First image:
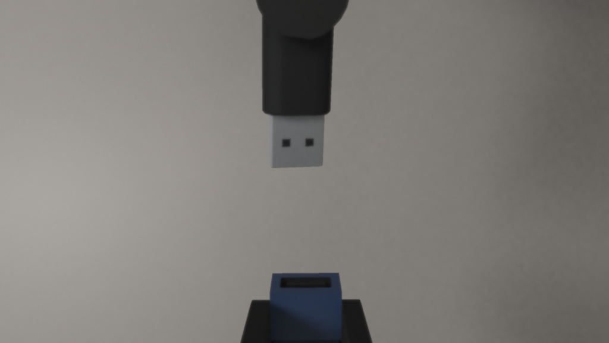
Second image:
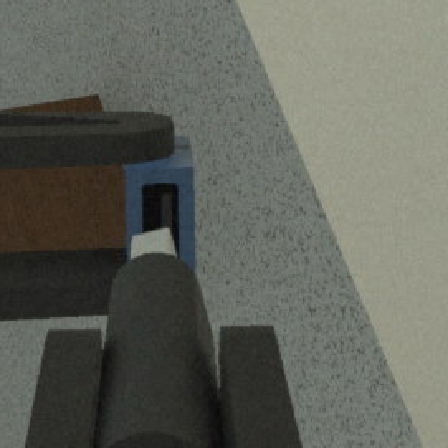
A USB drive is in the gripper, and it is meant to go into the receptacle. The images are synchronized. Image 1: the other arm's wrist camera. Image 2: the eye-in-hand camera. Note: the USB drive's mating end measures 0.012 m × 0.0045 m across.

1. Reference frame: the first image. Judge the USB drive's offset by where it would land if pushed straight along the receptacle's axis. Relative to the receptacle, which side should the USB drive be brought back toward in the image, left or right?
Right

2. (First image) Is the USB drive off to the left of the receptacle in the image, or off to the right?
It's off to the left.

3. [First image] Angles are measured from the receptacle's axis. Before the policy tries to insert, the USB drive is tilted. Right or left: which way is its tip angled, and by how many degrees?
Left, 2 degrees

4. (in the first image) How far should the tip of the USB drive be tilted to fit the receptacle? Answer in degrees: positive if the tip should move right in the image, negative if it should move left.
+2°

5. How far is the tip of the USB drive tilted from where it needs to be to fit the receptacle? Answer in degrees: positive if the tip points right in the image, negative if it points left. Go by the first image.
-2°
